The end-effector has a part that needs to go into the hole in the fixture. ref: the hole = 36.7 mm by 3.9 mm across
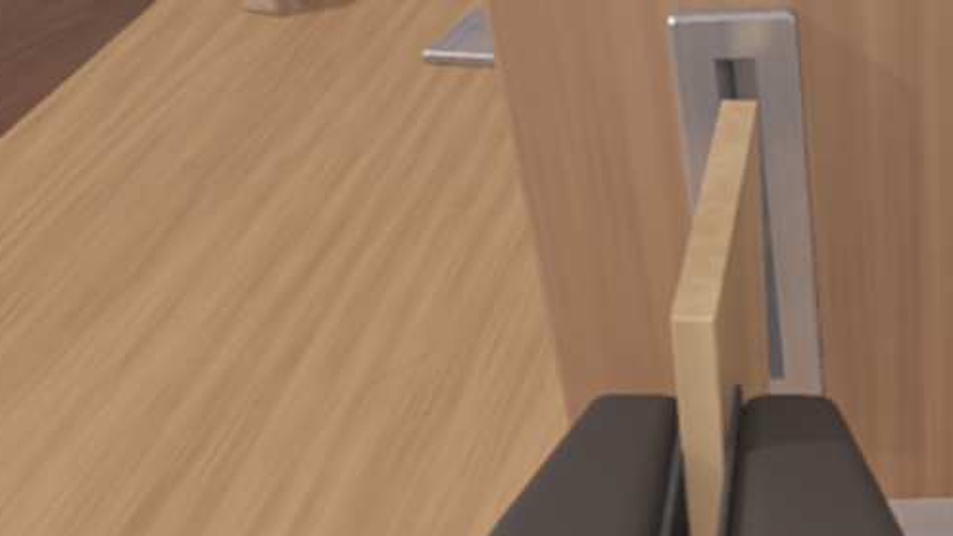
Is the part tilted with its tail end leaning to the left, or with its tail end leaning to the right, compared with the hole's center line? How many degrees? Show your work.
Leading end at (748, 270)
30 mm back along its center line: (718, 445)
If it were straight, that would be at (724, 446)
The difference has a component of 5.4 px to the left
At about 11.84 px/mm, that's 5.4 / 11.84 = 0.5 mm
Its tail end leans asin(0.5 / 30) = 1° that way, so its leading end points to the right
=> Left, 1°
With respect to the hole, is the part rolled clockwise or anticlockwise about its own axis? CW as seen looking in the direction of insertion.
Clockwise
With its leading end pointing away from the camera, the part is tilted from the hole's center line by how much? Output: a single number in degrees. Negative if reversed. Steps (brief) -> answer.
Leading end at (748, 270)
30 mm back along its center line: (718, 445)
If it were straight, that would be at (724, 446)
The difference has a component of 0.0 px further from the camera
At about 9.48 px/mm, that's 0.0 / 9.48 = 0.0 mm
Its tail end leans asin(0.0 / 30) = 0° that way
=> 0
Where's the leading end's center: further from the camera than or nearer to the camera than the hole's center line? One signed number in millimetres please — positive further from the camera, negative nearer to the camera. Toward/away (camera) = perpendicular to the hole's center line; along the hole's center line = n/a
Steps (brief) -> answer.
Leading end at (748, 270), hole at (752, 231)
Gap along the axis ≈ 5.7 mm
Pushed straight in, it lands at (752, 242)
Its miss has a component of 11.5 px further from the camera
Scale that way ≈ 8.65 px/mm
Offset = 11.5 / 8.65 = 1.3 mm
=> 1.3
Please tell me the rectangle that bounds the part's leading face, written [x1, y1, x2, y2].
[722, 99, 771, 418]
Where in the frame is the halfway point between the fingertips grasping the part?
(718, 444)
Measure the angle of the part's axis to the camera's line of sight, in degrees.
30°
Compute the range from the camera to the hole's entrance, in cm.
16.3 cm
